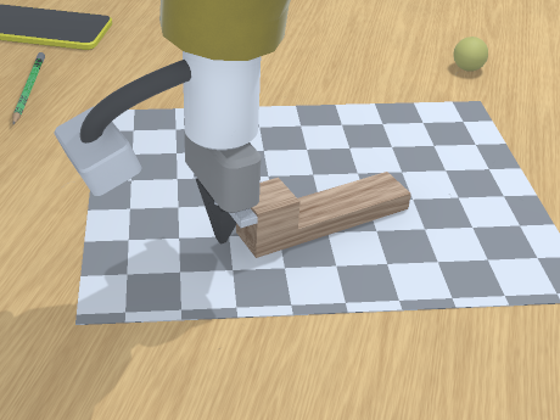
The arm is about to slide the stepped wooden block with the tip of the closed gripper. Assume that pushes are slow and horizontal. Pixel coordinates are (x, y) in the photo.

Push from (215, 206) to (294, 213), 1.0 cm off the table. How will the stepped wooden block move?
It slides, and turns counterclockwise by about 20° (seen from above).
